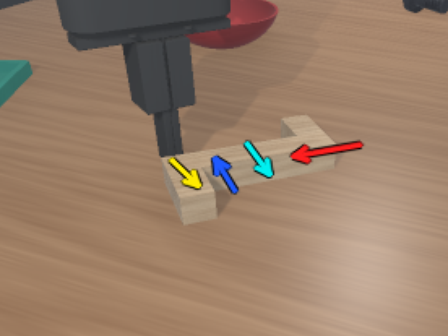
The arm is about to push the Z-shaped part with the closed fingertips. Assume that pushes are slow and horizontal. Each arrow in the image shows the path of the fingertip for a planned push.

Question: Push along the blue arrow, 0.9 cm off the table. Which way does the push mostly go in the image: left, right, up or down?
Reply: up

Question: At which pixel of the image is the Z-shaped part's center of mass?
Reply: (252, 163)

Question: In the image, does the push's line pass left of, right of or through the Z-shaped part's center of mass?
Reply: Left of it

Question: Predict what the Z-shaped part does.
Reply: It slides, and turns clockwise by about 25° (seen from above).
